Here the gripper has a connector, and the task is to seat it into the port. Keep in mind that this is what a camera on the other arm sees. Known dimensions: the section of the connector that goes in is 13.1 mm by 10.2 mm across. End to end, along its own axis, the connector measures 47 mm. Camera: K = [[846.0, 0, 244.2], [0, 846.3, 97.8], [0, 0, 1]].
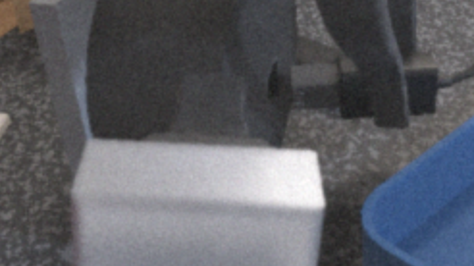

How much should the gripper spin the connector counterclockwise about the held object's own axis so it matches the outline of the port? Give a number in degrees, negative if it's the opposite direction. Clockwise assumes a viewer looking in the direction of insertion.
1
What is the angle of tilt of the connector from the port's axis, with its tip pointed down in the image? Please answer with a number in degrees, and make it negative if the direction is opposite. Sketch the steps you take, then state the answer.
Tip at (291, 90)
30 mm back along its center line: (381, 85)
If it were straight, that would be at (380, 99)
The difference has a component of 14.7 px up in the image
At about 3.05 px/mm, that's 14.7 / 3.05 = 4.8 mm
Its rear end leans asin(4.8 / 30) = 9° that way, so its tip points down in the image
Answer: 9
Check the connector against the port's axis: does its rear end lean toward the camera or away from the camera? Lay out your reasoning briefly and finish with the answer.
If it were straight, the connector would be seen about 75° from end-on
It's seen about 91° from end-on
Its rear end leans 91 - 75 = 16° away from the camera, so its tip points toward the camera
Answer: away
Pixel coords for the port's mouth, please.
(273, 84)
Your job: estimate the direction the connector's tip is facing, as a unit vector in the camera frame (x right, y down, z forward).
[-1.00, 0.06, 0.04]
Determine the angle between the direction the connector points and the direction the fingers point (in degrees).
99°
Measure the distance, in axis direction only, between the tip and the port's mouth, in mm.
5.2 mm
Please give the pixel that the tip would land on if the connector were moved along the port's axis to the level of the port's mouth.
(276, 88)
